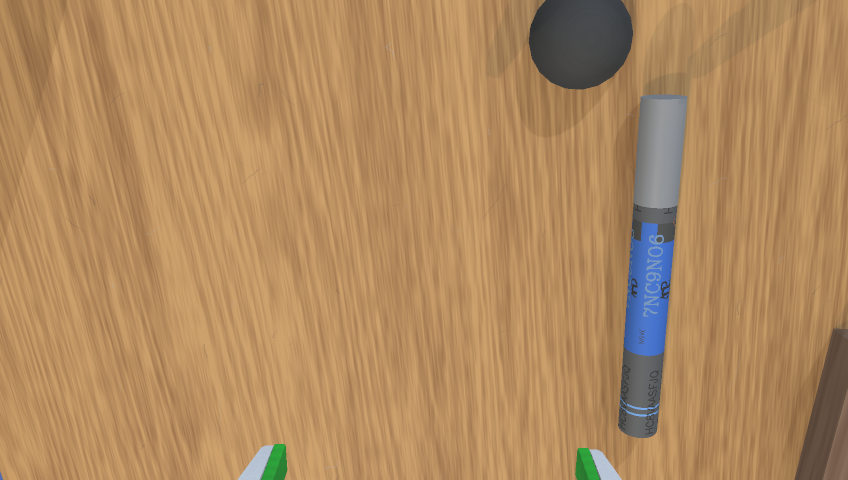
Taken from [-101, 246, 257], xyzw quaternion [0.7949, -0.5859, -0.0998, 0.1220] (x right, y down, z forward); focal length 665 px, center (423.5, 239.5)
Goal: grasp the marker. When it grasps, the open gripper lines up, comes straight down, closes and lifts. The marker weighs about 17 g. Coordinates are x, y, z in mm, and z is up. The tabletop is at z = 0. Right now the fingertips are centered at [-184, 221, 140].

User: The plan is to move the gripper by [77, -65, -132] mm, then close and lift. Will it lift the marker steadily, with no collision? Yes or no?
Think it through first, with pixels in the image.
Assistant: Open fingertips: [581, 113] and [744, 114]
Their height above the table: 7 mm
Way in: clear.
The fingers overlap it by 9 mm from their tips.
Width at the pads: 15 mm
Once gripped, the pads press on it head-on.
Weight: about 17 g
Center of mass: [649, 274], 63 mm horizontally from the middle of where it's gripped
The pads can hold that.
Answer: Yes
